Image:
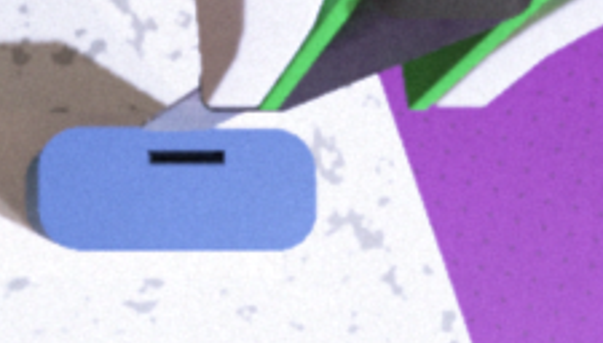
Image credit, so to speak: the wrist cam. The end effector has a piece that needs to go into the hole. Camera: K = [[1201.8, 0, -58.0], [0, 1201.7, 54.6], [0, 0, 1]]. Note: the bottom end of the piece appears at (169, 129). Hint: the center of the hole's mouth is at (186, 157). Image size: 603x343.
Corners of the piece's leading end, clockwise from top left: (153, 128), (184, 128), (184, 131), (153, 131)
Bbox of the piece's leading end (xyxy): [153, 128, 184, 131]
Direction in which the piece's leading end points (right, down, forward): [0.01, 0.16, 0.99]
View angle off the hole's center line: 10°
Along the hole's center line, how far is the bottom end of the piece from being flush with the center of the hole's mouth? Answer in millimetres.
Hard to tell from nearly end-on: roughly 0 to 24 mm. A look from the side would settle it.
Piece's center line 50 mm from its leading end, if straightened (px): (211, 111)
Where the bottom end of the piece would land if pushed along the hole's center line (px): (165, 131)
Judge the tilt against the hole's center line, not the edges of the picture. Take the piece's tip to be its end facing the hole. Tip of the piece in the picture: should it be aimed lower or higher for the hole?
higher
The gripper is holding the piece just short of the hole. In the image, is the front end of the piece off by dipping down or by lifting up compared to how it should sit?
down
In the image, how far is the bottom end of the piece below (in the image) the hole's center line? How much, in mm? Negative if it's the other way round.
-6
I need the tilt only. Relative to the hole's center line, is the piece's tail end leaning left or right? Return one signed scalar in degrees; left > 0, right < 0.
-1
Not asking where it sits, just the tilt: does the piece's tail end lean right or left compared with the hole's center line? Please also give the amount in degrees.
Right, 1°
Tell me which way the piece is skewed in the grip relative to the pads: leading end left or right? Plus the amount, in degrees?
0°
